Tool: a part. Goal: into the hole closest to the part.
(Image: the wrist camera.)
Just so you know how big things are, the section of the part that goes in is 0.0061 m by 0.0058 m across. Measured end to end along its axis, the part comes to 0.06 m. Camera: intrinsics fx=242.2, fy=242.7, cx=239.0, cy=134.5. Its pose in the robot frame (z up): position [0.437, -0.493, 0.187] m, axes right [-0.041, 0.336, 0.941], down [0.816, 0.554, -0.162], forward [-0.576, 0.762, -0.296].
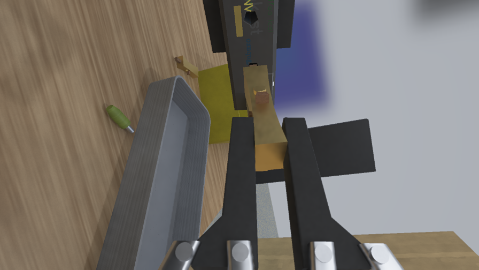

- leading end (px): [252, 68]
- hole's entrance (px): [253, 67]
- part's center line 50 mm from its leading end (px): [266, 138]
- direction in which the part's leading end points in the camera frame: [-0.08, -0.76, 0.65]
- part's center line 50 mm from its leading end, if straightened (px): [255, 142]
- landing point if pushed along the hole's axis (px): [252, 56]
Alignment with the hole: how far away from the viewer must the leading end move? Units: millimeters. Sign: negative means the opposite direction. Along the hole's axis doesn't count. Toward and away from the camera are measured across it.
7.5
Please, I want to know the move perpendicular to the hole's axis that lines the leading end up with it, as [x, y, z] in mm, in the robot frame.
[0.3, 7.3, -1.8]
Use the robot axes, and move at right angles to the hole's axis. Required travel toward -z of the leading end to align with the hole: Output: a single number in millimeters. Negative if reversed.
1.8
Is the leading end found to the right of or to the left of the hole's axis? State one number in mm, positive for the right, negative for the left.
-0.2
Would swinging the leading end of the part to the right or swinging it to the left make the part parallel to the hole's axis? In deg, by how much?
right, 5°
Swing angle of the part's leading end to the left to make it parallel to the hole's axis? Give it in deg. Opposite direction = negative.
-5
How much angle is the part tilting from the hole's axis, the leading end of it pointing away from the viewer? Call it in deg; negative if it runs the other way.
2
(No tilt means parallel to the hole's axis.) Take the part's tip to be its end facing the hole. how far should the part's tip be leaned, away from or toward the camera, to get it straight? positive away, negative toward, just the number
-2°
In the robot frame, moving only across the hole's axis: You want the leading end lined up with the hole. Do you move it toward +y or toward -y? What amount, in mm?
+y, 7.3 mm
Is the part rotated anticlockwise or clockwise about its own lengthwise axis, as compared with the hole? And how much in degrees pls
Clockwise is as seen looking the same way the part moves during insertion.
Hard to tell from this view: somewhere between 5° clockwise and 23° anticlockwise. A closer look or another angle would help.
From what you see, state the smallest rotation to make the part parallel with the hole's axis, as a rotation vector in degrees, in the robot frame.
[0, 6, 1]
